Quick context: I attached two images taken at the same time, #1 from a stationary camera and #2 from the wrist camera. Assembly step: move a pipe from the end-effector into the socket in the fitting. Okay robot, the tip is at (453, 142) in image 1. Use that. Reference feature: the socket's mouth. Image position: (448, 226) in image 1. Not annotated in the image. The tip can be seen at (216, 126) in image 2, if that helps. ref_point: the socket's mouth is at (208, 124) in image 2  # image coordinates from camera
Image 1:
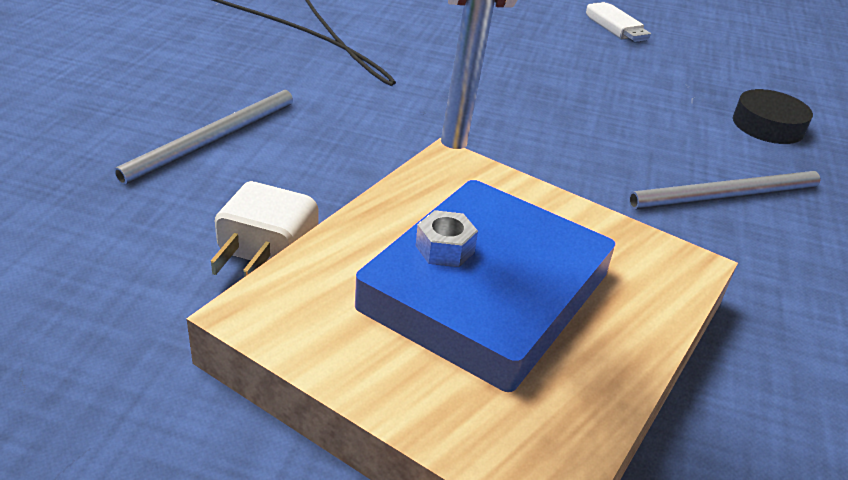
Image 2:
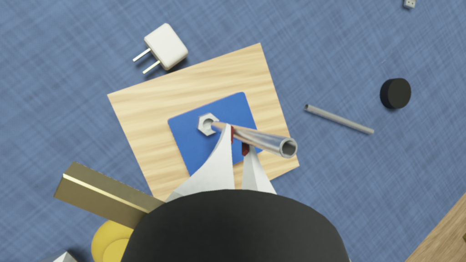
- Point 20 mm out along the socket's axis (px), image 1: (454, 174)
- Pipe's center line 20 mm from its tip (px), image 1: (465, 81)
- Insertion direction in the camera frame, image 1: [-0.09, 0.78, 0.62]
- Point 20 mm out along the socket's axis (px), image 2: (214, 126)
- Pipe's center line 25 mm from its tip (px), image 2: (227, 129)
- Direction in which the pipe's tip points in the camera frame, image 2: [-0.35, -0.11, 0.93]
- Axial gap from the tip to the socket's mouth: 32 mm
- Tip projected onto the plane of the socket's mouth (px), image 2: (207, 123)
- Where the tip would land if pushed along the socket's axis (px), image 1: (443, 226)
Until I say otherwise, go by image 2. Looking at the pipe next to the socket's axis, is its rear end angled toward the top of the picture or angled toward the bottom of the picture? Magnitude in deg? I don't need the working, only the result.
1° down
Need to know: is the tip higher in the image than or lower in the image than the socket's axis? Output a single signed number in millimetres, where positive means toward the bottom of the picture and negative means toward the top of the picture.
-1
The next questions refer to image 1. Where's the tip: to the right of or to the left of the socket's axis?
Left
